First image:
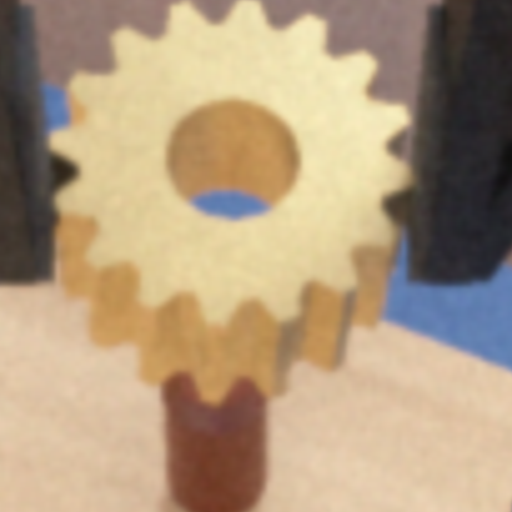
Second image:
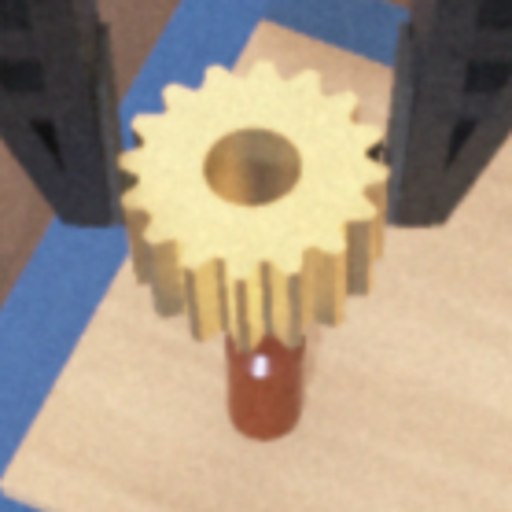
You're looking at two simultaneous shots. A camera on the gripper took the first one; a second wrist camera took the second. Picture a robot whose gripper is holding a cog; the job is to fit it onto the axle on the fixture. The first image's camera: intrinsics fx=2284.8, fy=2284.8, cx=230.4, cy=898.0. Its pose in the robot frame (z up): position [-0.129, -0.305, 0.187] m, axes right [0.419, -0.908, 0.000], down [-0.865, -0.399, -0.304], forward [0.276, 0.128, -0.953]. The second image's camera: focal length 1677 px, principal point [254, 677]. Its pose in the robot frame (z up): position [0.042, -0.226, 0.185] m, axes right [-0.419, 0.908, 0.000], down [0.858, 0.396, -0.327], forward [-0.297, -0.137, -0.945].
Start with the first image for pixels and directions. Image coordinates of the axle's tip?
[215, 375]
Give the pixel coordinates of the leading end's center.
[227, 246]
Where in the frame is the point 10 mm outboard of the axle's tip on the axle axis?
[214, 306]
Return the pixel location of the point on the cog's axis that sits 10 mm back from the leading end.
[232, 171]
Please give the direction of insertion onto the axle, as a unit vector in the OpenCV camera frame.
[0.00, 0.30, 0.95]
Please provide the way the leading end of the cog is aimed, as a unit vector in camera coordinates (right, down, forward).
[-0.04, 0.24, 0.97]
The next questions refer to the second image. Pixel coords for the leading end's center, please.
[256, 245]
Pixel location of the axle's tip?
[265, 333]
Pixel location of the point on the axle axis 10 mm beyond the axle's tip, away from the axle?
[266, 281]
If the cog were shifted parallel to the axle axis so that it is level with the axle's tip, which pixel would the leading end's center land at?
[256, 336]
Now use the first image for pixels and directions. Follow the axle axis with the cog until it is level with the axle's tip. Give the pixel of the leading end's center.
[227, 370]
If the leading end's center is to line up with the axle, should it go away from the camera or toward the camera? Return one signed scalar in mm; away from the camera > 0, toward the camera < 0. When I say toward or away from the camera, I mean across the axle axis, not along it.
-0.4
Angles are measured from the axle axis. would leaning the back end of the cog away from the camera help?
yes
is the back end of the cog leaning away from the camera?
no
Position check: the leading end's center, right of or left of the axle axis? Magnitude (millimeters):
right, 0.9 mm
